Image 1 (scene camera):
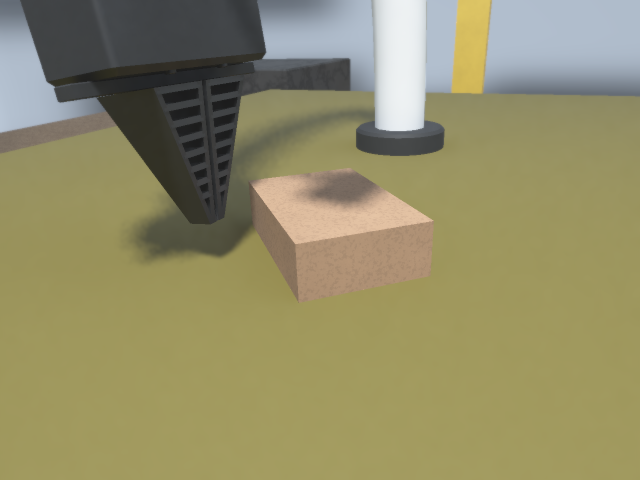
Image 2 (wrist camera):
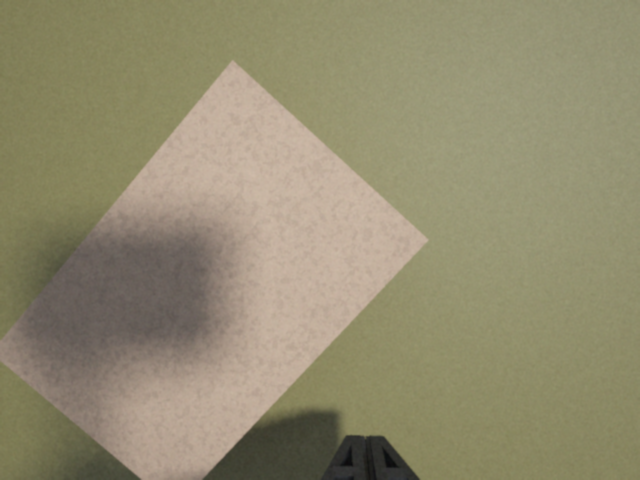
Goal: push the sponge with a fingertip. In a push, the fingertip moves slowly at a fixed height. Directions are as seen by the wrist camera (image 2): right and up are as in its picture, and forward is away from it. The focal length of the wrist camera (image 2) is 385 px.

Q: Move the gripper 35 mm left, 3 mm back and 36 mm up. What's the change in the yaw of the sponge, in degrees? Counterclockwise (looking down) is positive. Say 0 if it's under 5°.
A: 0
